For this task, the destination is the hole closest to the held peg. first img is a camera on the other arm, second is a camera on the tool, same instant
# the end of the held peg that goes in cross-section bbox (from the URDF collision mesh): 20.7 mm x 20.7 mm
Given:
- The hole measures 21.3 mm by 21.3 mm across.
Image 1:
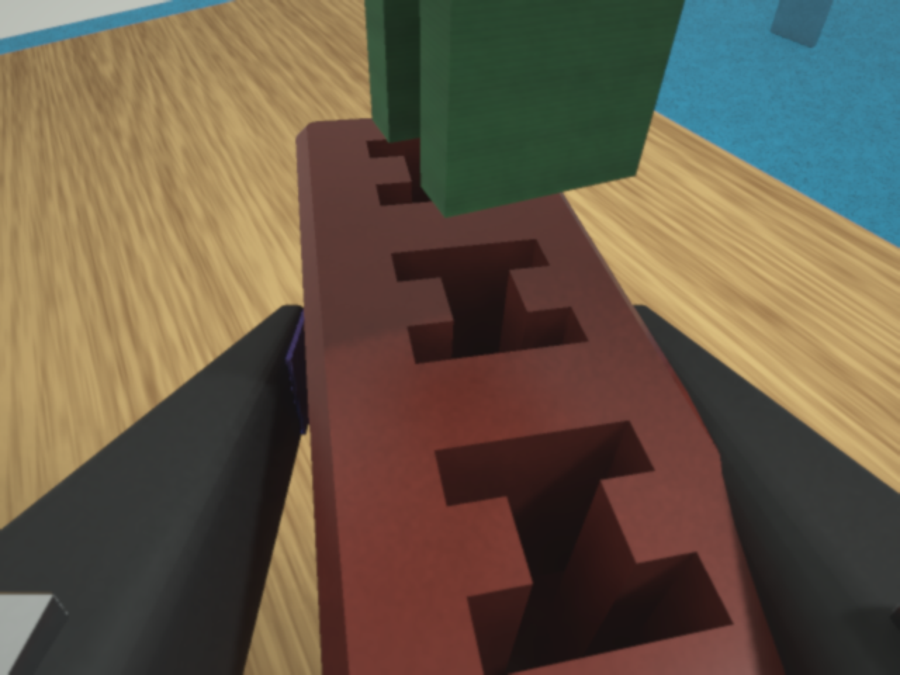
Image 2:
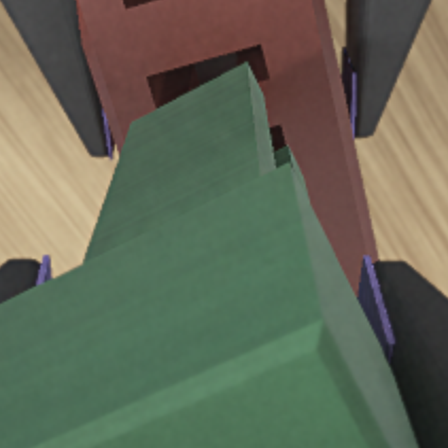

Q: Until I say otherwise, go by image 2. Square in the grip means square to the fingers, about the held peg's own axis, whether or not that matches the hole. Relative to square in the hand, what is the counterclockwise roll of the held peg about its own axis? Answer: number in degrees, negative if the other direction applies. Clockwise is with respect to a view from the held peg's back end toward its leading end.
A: 28
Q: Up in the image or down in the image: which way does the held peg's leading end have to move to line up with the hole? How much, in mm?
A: 0 mm
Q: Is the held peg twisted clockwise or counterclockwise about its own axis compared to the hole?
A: counterclockwise
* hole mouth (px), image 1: [482, 294]
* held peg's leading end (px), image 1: [496, 146]
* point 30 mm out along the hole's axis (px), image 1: [504, 54]
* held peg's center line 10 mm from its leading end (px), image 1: [505, 46]
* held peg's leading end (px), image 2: [218, 149]
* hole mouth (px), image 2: [218, 117]
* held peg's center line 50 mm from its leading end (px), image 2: [215, 277]
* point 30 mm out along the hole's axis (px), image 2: [218, 167]
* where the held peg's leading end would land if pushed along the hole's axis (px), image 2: [218, 117]
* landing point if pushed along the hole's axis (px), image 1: [482, 294]
